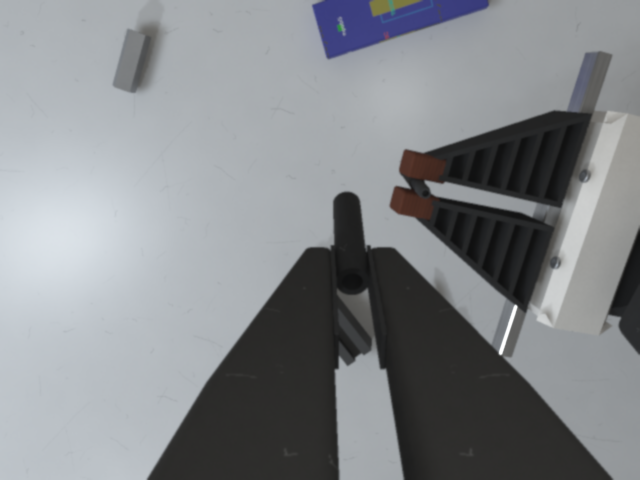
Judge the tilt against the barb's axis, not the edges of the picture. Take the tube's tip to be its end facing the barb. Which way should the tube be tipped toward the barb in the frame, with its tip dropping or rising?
dropping

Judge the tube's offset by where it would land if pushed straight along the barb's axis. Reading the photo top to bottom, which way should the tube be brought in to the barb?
Toward the bottom

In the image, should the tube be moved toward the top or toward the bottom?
Bottom

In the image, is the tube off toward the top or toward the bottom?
Top

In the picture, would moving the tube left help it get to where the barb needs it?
No

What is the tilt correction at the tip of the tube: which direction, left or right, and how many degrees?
Right, 3°

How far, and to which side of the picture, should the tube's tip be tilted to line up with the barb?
3° to the right

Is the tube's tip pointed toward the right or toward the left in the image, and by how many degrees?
Toward the left, 3°
